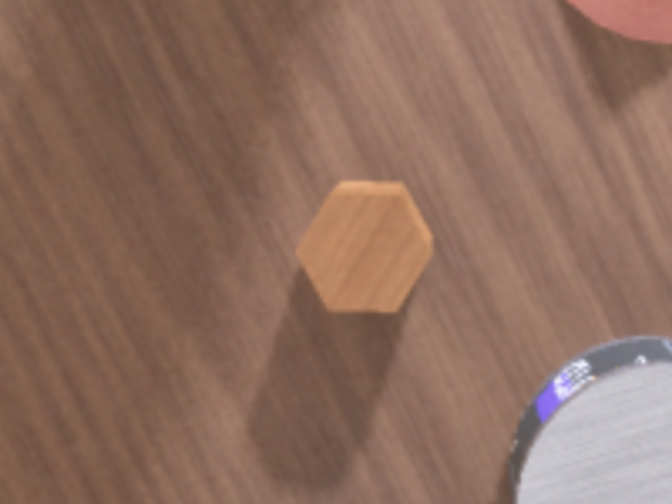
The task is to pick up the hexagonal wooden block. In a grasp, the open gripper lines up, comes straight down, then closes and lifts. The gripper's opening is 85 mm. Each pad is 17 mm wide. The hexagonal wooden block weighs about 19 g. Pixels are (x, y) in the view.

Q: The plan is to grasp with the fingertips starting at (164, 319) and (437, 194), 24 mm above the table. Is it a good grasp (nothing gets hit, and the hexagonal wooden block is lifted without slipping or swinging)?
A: Yes.
